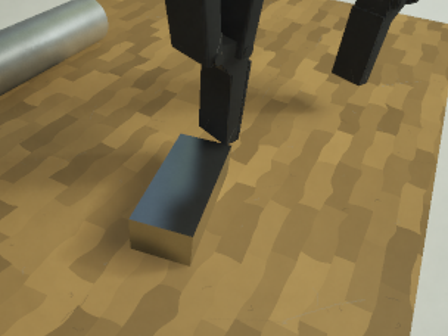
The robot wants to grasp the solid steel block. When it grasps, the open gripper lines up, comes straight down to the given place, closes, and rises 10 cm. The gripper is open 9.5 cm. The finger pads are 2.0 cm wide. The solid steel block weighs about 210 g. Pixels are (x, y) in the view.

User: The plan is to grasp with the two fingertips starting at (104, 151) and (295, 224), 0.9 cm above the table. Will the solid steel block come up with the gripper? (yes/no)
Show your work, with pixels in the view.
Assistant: Way in: clear.
The fingers overlap it by 0.9 cm from their tips.
Width at the pads: 2.7 cm
Once gripped, the pads press on it head-on.
Weight: about 210 g
Center of mass: (184, 193), 0.7 cm horizontally from the middle of where it's gripped
The pads can hold that.
Answer: yes
